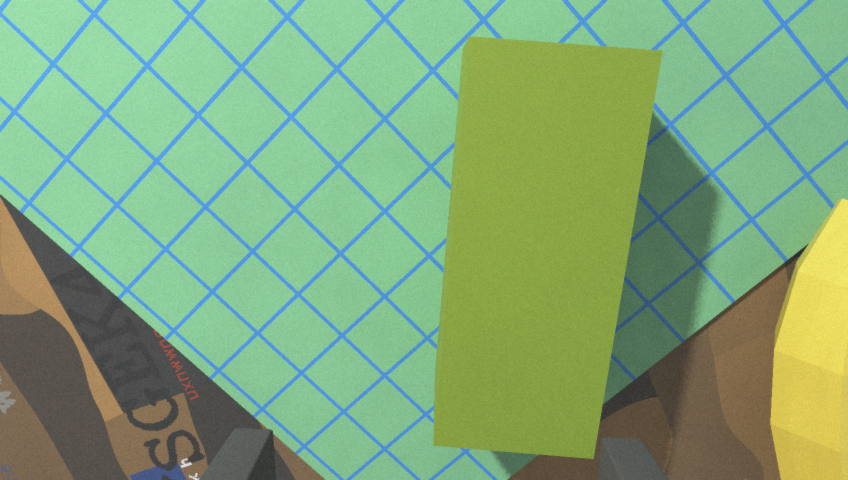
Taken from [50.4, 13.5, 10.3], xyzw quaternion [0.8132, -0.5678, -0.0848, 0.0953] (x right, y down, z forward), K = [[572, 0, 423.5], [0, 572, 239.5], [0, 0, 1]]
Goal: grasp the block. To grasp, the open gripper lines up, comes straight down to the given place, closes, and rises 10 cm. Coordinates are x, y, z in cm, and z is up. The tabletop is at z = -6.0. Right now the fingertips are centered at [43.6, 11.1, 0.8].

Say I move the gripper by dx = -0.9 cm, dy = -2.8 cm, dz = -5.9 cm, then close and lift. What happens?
It's held firmly, and lifts cleanly.

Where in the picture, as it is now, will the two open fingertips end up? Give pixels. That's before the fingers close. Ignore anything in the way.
[411, 398] and [619, 403]
